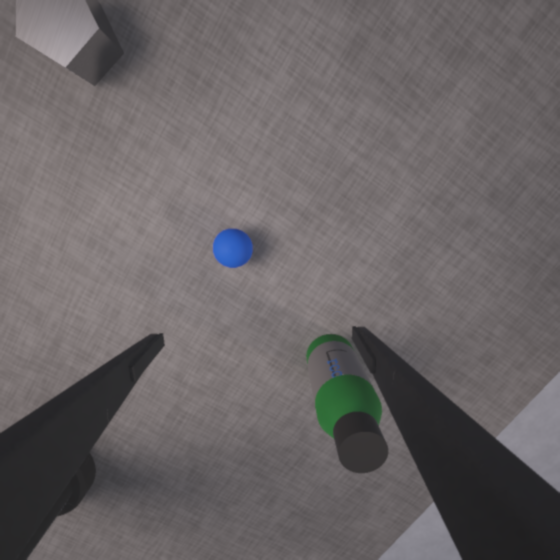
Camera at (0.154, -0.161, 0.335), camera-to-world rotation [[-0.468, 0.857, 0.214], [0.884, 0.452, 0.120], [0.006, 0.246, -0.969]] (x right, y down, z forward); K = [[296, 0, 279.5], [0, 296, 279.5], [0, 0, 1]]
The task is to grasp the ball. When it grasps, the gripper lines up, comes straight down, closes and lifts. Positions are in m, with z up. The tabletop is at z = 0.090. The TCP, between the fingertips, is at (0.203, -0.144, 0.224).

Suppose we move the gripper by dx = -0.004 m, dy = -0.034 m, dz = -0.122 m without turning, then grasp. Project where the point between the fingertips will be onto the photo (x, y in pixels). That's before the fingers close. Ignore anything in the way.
(231, 246)

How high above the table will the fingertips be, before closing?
0.012 m

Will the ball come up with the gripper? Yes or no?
Yes
